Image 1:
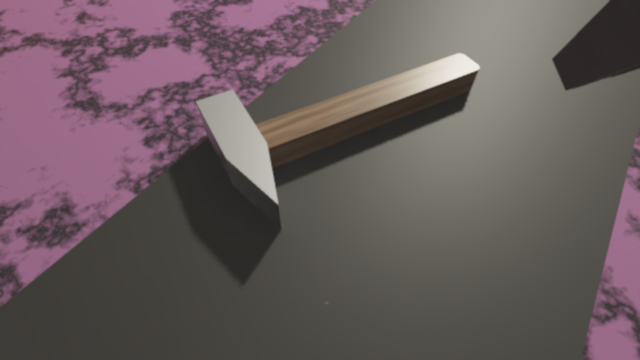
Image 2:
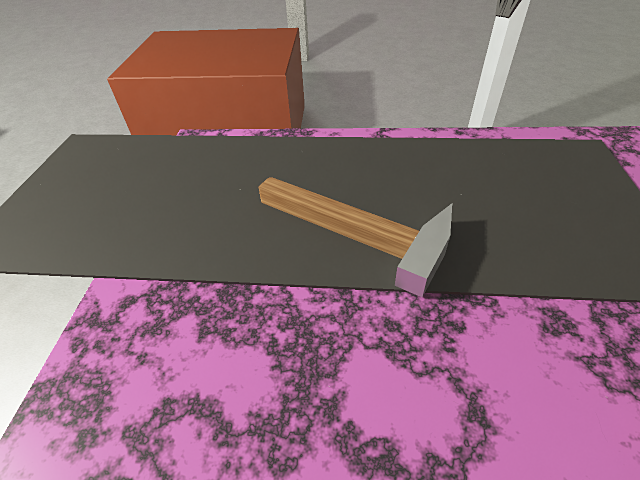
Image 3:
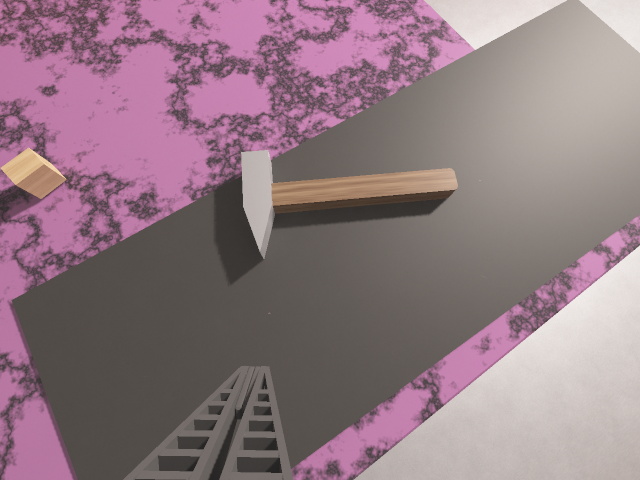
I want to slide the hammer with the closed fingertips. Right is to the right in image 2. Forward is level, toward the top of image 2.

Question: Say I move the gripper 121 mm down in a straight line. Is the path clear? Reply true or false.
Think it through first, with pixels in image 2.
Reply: Path of the gripper's tip: (502, 16) to (465, 153)
Height above the table: 142 mm to 21 mm
Nothing is in the way.
Answer: true
